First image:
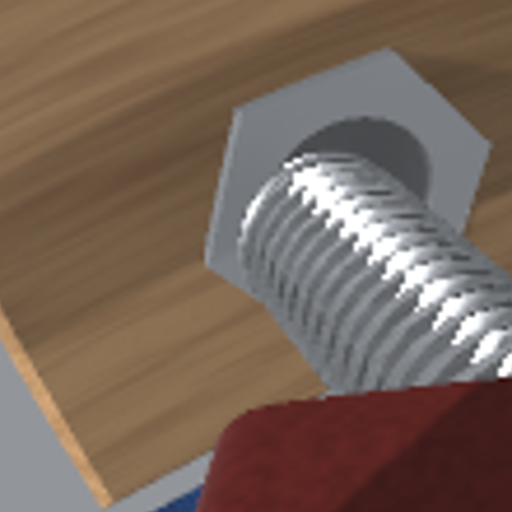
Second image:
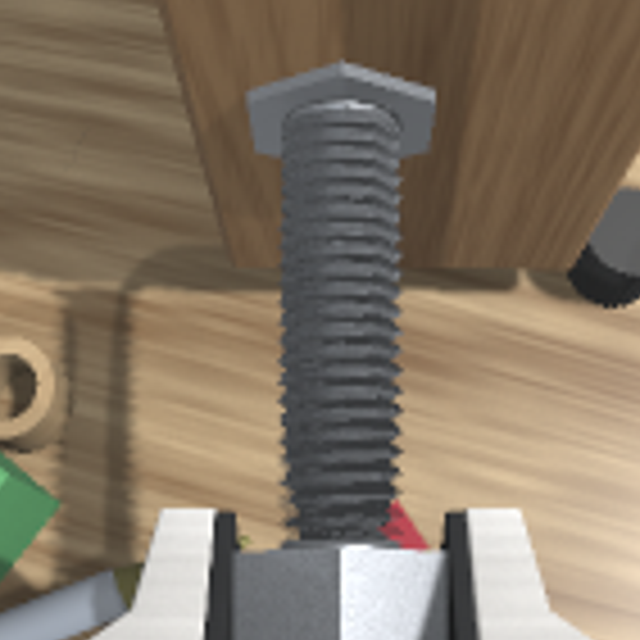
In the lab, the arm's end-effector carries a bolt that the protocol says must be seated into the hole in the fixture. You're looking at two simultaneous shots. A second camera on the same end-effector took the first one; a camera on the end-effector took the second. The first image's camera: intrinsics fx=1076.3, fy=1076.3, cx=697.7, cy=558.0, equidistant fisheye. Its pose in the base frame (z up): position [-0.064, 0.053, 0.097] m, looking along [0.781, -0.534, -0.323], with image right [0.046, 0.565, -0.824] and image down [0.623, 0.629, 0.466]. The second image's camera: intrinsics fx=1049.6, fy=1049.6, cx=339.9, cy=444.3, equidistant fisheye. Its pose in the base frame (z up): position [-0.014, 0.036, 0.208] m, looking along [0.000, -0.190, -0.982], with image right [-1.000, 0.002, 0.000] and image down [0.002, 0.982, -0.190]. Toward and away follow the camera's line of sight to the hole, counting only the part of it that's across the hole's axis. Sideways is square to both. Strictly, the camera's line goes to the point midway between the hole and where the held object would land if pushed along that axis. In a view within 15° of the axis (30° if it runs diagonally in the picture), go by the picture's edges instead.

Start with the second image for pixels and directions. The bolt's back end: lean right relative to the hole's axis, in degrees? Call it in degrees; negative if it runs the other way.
0
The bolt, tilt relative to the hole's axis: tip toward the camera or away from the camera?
Toward
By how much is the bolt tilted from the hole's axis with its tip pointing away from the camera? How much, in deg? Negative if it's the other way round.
-4
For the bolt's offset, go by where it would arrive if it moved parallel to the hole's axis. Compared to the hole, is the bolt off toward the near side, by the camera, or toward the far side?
Toward the near side, 4 mm.
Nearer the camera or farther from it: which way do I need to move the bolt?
Farther from it.
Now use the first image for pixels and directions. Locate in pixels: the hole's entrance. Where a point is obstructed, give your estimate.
[352, 201]
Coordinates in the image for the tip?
[317, 229]
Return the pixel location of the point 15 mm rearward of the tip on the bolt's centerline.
[386, 301]
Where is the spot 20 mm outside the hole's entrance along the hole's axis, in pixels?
[438, 301]
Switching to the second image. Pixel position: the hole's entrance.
[341, 127]
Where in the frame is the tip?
[340, 124]
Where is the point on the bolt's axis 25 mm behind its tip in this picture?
[340, 302]
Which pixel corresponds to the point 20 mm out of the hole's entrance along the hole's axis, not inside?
[342, 261]
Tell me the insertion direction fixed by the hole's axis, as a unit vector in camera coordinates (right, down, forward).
[0.00, -0.98, 0.19]
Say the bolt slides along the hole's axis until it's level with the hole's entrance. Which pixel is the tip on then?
[340, 112]
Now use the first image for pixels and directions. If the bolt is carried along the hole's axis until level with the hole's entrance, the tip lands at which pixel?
[311, 222]
